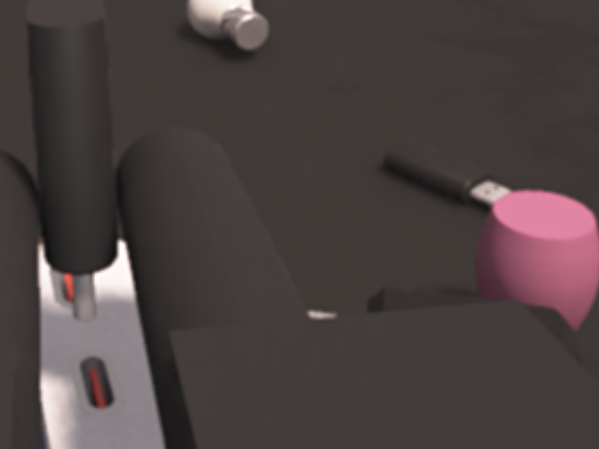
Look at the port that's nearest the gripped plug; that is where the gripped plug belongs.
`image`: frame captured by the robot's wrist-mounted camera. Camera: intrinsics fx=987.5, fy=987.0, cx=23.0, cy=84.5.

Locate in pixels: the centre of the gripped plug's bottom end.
[83, 302]
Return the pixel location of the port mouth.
[96, 382]
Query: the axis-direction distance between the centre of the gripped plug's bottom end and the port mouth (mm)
11.1
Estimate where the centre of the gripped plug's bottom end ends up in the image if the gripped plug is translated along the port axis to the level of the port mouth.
[90, 381]
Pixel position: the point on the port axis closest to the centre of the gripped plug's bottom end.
[90, 303]
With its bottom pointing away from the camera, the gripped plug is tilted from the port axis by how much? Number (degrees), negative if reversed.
-5
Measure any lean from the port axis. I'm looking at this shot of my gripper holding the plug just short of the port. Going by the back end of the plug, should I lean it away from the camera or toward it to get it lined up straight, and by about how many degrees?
Toward the camera, 5°
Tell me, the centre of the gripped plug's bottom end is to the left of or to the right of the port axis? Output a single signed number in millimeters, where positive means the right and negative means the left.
-0.7
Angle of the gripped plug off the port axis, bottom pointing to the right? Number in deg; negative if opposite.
-1
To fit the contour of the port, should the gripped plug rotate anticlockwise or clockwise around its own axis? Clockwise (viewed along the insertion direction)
Anticlockwise
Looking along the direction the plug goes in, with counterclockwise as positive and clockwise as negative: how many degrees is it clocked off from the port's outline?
-6°
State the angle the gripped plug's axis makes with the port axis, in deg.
5
